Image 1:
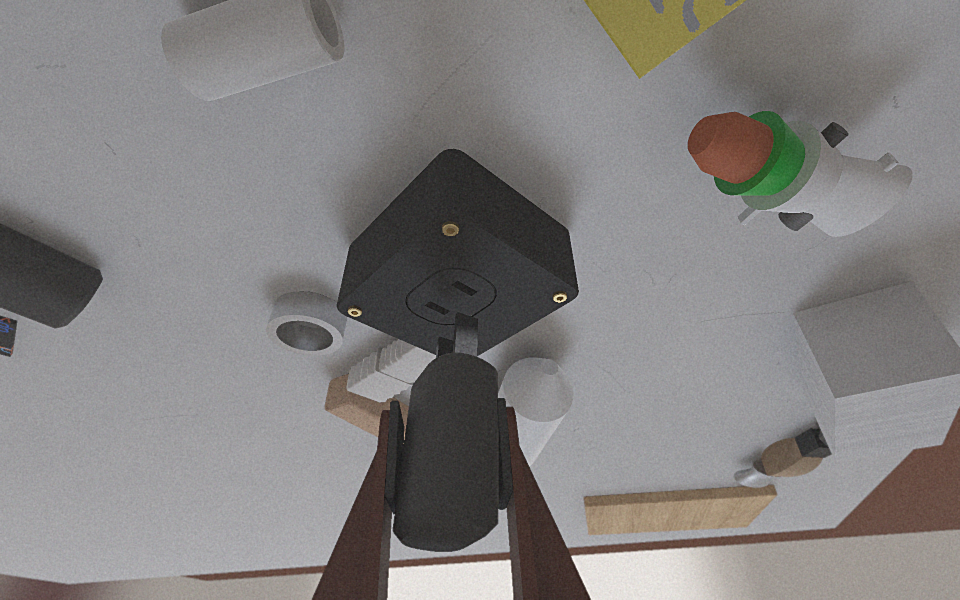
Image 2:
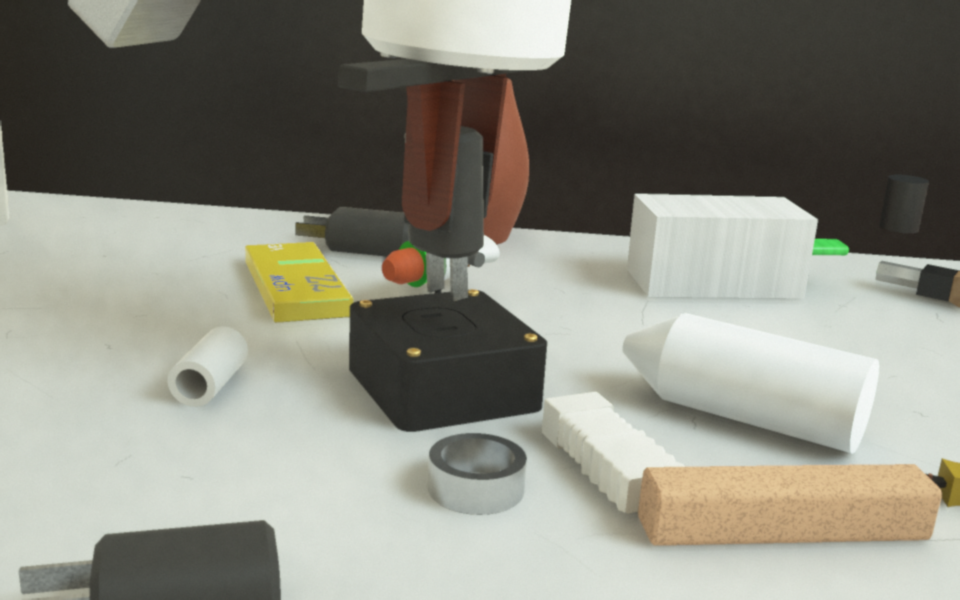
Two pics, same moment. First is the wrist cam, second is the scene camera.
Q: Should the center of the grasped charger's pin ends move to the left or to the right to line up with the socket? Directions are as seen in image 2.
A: left

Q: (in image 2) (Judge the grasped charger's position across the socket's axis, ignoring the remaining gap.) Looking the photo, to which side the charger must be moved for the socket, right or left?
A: Left
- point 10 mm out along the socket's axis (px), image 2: [440, 294]
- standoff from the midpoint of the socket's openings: 0.0093 m

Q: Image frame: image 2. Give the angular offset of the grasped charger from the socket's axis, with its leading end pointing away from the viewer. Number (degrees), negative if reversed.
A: 0.0

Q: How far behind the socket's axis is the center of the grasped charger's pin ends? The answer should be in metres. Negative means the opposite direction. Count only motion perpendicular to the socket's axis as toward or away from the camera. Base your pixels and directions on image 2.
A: 0.0012

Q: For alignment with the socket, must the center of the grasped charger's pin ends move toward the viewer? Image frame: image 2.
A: yes
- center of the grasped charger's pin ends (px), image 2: [447, 295]

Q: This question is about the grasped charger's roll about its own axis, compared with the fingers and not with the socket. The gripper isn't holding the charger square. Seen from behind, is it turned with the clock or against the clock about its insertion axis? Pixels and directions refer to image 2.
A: It's turned with the clock.

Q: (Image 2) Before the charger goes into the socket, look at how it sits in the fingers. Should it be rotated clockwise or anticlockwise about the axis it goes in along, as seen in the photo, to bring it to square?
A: It should be rotated anticlockwise.
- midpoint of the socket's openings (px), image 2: [438, 322]

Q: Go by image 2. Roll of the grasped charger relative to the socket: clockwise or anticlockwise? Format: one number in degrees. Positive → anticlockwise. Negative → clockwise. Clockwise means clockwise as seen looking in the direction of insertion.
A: 15.3

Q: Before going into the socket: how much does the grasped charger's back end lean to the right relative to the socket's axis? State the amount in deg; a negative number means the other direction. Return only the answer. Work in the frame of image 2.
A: -3.9

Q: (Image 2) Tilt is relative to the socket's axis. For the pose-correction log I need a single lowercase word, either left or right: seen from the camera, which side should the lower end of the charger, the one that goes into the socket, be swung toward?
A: left
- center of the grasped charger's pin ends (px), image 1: [457, 328]
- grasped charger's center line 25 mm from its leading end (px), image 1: [452, 406]
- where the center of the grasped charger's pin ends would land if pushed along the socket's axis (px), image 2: [446, 321]
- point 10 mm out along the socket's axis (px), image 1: [449, 326]
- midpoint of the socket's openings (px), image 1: [450, 298]
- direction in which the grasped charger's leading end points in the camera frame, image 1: [0.02, -0.75, 0.66]
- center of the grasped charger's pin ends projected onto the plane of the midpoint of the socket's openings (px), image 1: [458, 302]

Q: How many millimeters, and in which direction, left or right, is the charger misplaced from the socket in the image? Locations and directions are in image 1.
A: 2.2 mm, right

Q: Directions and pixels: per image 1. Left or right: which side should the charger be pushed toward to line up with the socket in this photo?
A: left
